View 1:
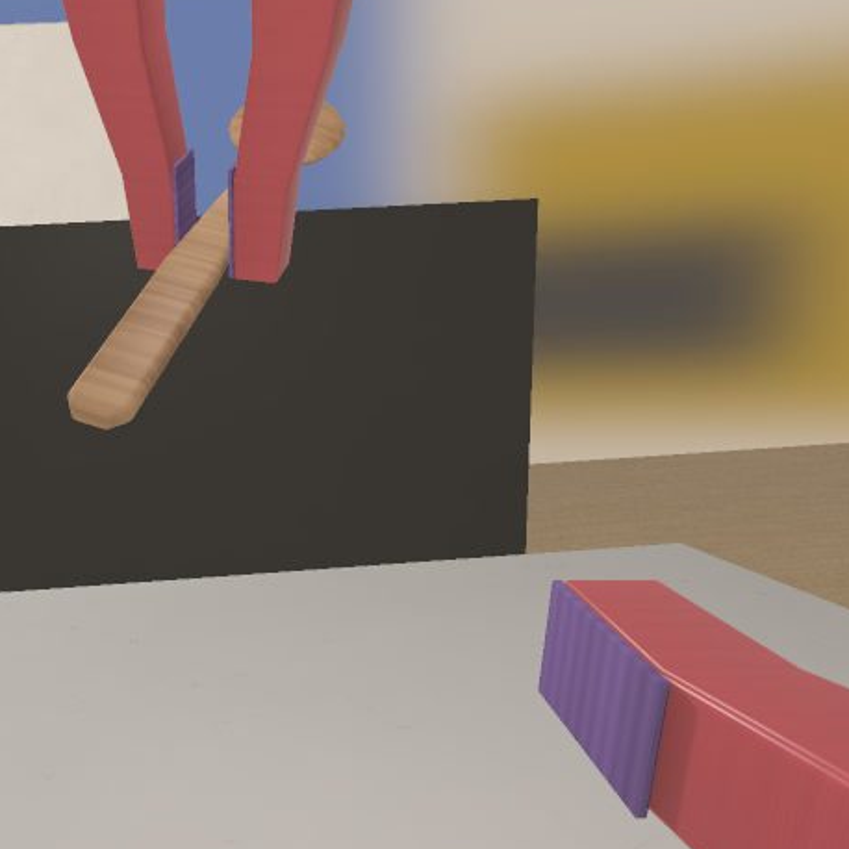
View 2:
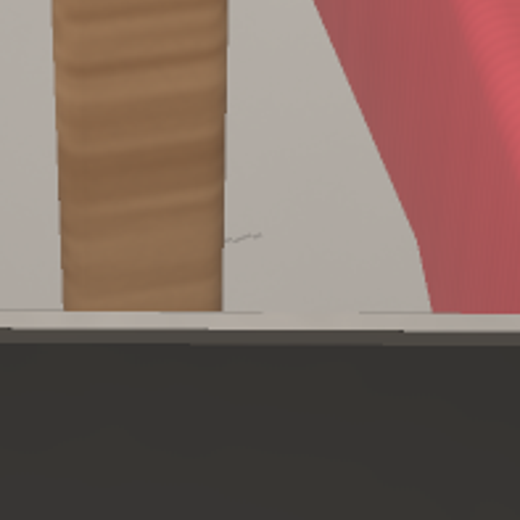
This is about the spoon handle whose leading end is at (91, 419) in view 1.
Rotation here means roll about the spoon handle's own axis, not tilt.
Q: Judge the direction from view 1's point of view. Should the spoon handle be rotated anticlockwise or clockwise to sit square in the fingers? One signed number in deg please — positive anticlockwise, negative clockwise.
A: 10
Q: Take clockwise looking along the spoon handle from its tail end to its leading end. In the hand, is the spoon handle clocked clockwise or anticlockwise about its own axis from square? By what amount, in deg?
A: 10 deg anticlockwise
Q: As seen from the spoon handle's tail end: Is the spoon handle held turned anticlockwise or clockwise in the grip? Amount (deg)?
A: 10 deg anticlockwise
